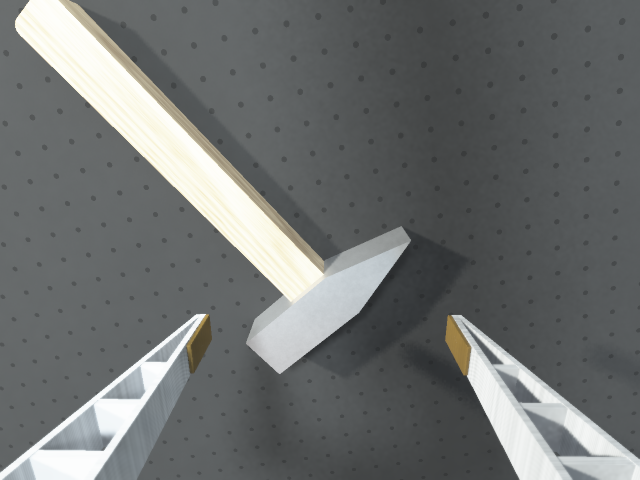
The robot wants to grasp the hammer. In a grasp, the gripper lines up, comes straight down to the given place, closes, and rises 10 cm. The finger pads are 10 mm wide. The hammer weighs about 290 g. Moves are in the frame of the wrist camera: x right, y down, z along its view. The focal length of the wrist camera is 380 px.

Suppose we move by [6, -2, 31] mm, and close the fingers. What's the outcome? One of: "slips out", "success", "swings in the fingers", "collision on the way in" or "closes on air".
closes on air

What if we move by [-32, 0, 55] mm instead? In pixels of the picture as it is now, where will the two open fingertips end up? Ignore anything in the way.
[177, 301] and [342, 301]

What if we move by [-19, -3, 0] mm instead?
[157, 316] and [391, 317]

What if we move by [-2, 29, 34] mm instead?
[228, 375] and [414, 377]

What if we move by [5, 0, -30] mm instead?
[197, 352] and [503, 354]
